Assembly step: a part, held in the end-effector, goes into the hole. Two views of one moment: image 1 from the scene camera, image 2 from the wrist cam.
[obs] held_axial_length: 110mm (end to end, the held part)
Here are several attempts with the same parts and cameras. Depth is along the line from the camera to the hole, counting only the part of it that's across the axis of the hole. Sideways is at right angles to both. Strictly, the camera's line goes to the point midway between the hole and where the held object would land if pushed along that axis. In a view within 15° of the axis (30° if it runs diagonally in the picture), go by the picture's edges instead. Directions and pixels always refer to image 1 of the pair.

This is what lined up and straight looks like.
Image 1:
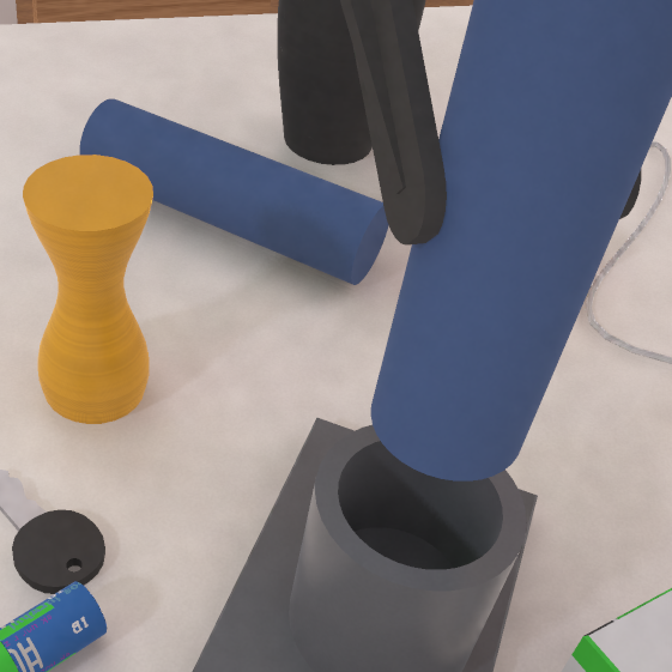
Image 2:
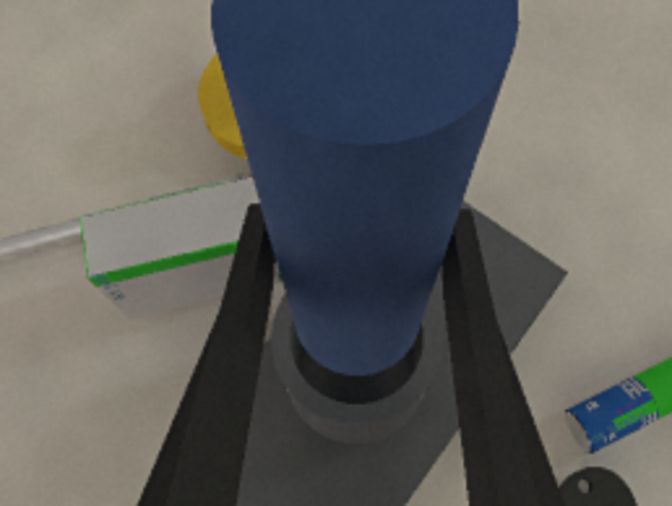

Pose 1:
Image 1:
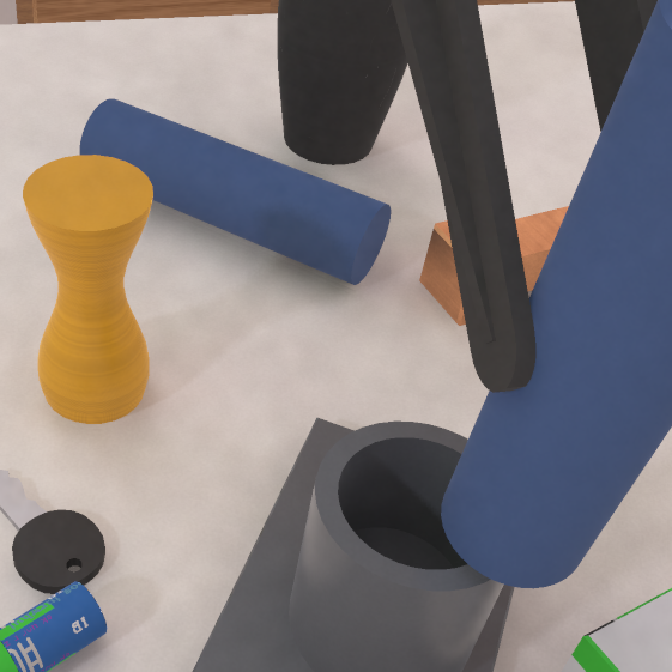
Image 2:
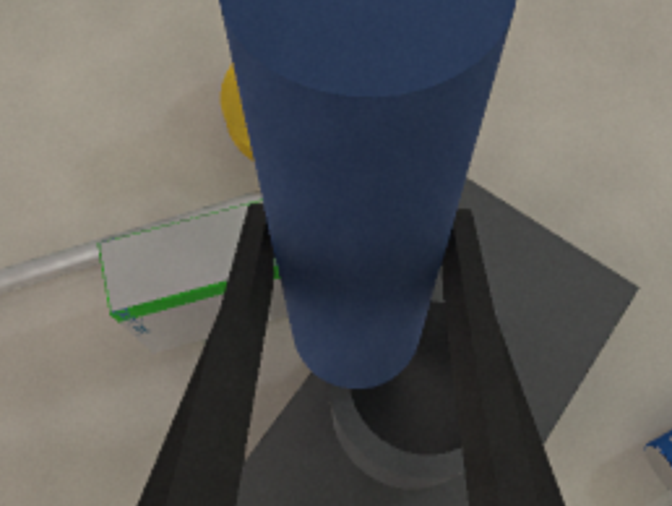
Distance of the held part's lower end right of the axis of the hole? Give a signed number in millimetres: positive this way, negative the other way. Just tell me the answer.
18.5
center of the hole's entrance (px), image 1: (419, 499)
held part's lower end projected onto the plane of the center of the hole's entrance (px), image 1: (509, 531)

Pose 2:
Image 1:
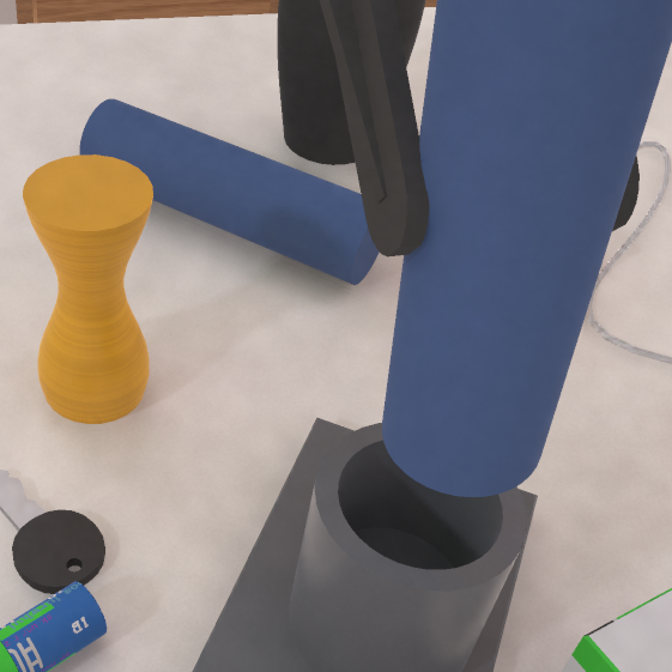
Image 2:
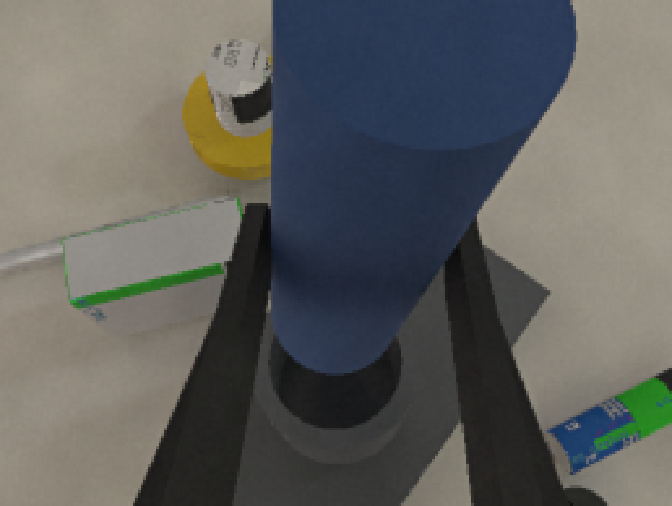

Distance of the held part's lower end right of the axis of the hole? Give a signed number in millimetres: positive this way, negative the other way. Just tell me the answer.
3.2
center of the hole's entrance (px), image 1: (419, 499)
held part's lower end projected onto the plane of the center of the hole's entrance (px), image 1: (429, 523)

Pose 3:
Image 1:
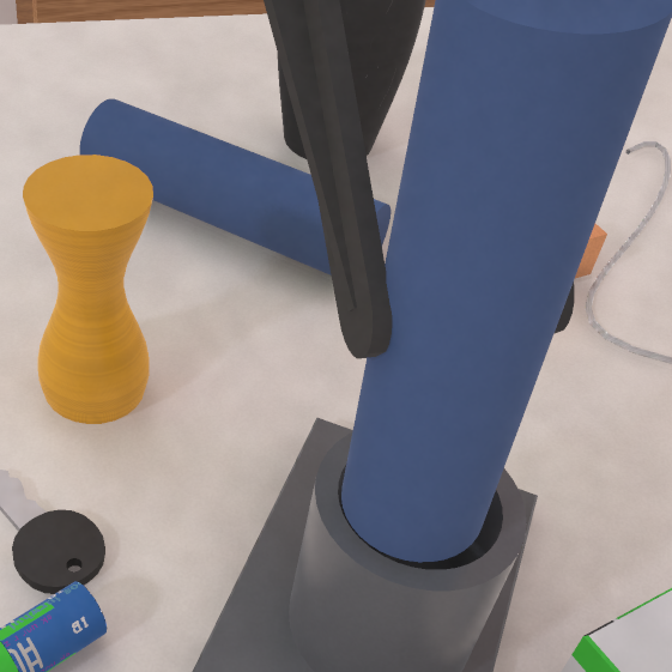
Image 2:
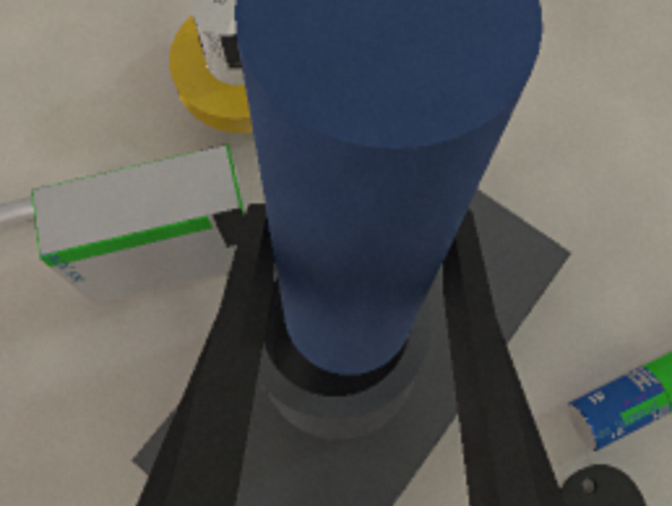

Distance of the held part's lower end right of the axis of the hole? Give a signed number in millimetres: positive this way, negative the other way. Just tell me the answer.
-1.3
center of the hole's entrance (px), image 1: (419, 499)
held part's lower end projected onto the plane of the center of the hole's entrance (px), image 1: (409, 509)

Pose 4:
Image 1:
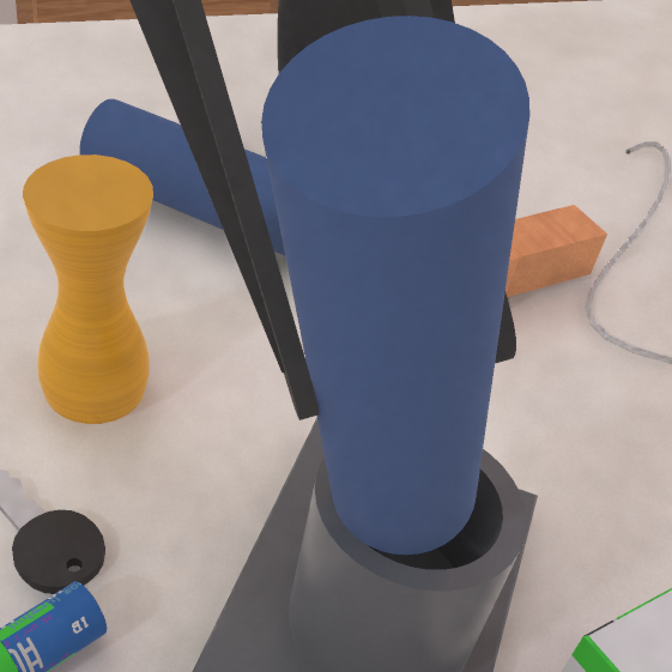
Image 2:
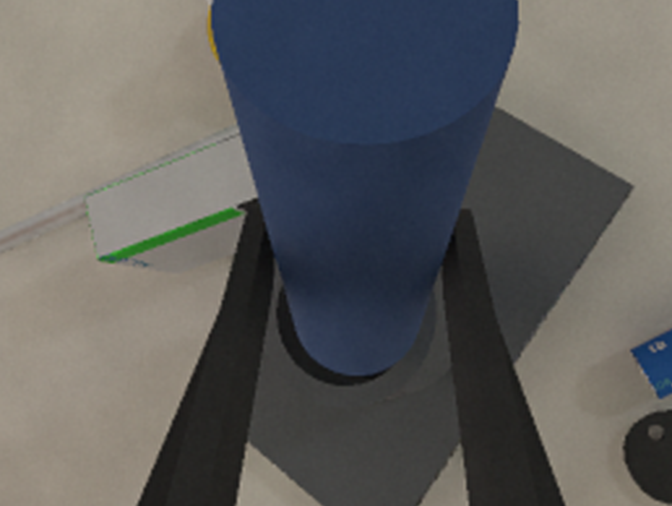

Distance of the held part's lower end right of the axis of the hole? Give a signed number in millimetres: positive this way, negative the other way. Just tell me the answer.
-4.0
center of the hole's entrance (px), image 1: (419, 499)
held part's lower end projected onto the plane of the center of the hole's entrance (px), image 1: (397, 502)

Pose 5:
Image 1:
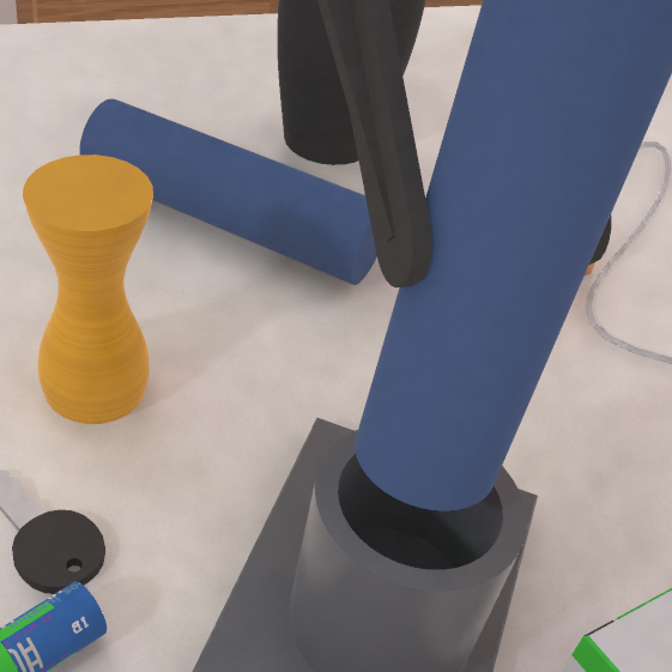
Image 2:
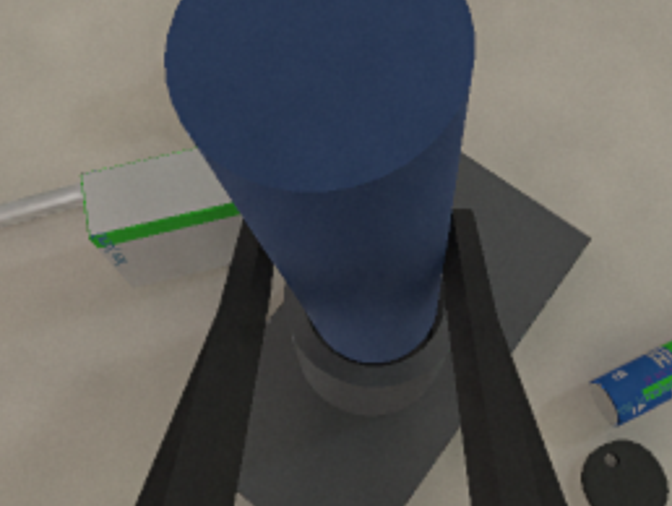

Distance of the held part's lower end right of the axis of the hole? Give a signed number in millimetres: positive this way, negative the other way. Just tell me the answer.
-1.7
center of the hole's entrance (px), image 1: (419, 499)
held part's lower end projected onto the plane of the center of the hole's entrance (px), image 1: (415, 486)
